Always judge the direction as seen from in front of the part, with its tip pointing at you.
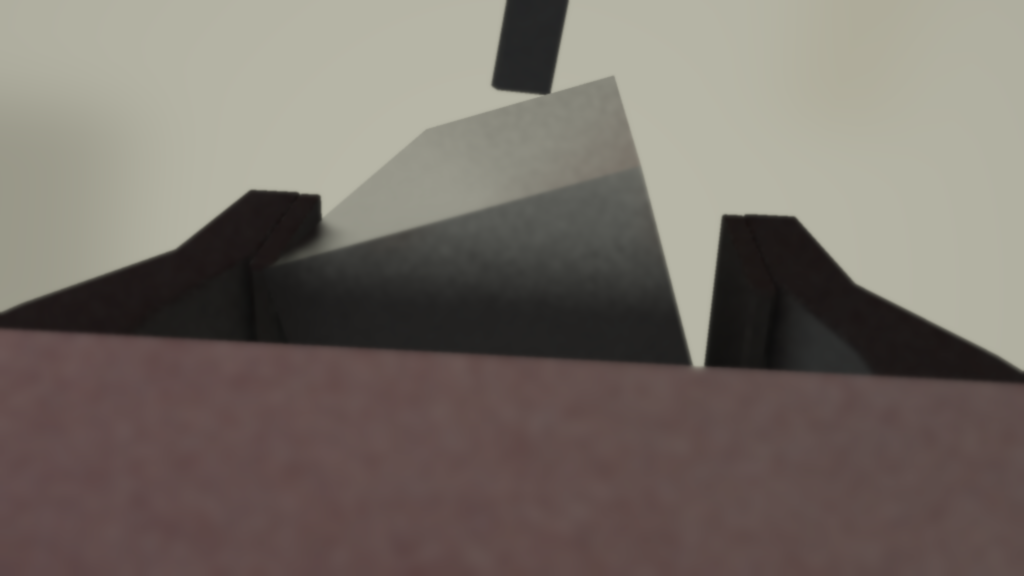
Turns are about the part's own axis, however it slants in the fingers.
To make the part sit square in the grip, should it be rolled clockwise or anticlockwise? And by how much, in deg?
19° anticlockwise
